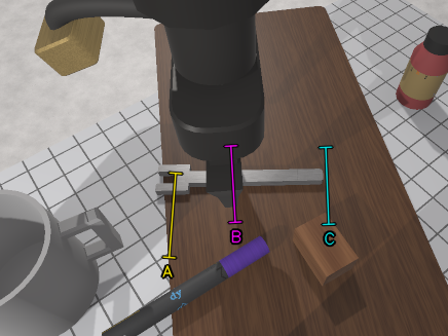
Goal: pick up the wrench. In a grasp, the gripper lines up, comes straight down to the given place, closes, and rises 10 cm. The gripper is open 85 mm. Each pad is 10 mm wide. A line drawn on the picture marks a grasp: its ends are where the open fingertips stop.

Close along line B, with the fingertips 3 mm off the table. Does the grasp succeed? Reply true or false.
true
